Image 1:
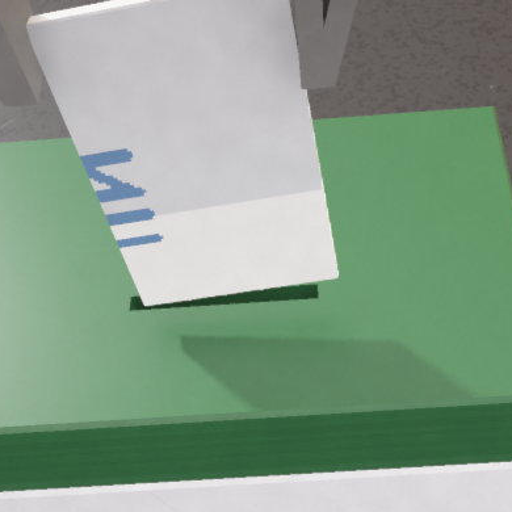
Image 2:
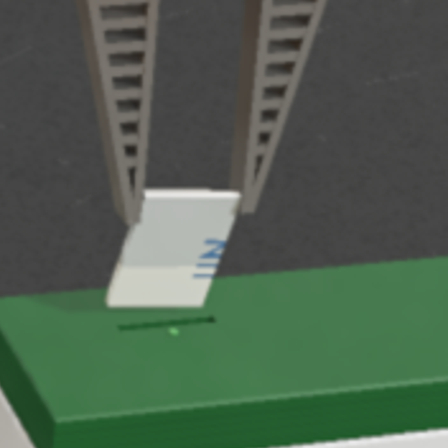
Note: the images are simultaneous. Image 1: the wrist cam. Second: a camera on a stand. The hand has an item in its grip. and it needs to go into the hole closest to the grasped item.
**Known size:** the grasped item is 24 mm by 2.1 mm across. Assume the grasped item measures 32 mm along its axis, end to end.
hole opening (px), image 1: [223, 297]
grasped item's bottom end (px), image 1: [240, 288]
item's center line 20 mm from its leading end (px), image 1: [192, 127]
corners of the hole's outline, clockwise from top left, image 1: [130, 296], [317, 283], [318, 298], [129, 310]
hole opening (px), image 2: [166, 323]
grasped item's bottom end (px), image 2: [153, 303]
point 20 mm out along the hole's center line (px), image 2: [178, 248]
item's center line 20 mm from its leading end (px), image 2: [177, 235]
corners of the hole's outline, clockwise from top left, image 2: [116, 325], [212, 316], [216, 321], [120, 331]
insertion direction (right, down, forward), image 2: [-0.07, 0.81, 0.58]
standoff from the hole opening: 4.3 mm
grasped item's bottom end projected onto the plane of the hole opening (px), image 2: [151, 319]
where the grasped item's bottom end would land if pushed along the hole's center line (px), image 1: [245, 311]
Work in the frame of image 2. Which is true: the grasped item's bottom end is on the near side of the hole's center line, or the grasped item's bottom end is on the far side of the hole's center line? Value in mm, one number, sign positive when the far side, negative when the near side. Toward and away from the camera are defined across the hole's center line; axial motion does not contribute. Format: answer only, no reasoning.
+1.1
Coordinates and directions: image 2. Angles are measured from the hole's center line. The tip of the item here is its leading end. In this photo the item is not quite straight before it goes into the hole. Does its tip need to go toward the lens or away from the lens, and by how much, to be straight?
Toward the lens, 6°
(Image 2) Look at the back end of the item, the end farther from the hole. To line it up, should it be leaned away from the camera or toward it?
Away
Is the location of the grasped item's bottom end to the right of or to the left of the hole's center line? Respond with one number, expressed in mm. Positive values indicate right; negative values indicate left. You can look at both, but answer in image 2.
-3.7
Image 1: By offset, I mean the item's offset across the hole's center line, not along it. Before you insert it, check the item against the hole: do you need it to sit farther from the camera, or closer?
Farther
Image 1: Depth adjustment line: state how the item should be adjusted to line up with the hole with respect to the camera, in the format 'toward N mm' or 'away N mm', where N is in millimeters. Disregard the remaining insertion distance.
away 3.1 mm
